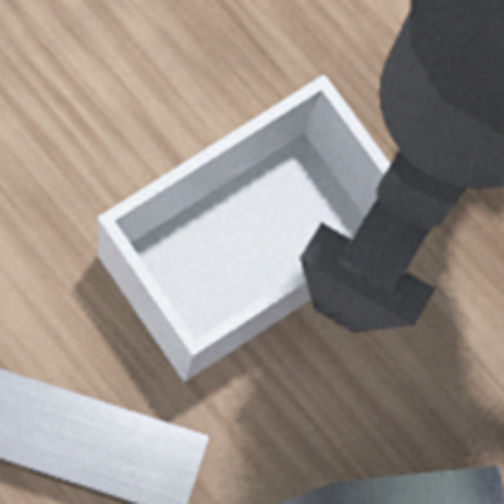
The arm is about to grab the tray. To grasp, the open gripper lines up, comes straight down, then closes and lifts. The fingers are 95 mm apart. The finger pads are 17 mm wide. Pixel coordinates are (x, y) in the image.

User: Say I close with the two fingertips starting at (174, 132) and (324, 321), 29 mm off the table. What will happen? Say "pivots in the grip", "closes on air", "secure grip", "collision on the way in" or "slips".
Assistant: secure grip
